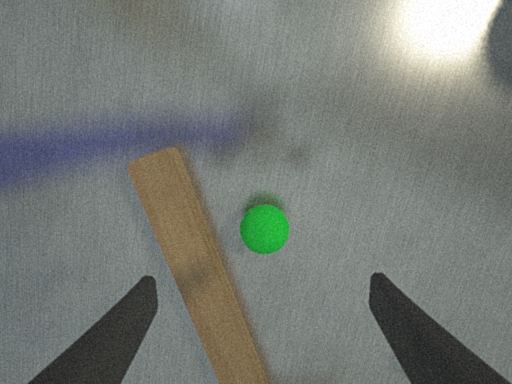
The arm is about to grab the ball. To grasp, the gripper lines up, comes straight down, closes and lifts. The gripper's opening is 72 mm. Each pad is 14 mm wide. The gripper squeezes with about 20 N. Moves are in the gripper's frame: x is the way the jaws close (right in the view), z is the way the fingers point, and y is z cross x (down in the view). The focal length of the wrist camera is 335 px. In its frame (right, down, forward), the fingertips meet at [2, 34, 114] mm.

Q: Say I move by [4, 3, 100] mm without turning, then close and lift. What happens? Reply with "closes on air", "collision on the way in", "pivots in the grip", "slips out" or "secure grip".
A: slips out

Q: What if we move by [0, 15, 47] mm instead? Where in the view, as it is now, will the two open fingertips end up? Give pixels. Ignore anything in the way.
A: [188, 267] and [336, 265]

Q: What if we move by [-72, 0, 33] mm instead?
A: [17, 253] and [180, 251]
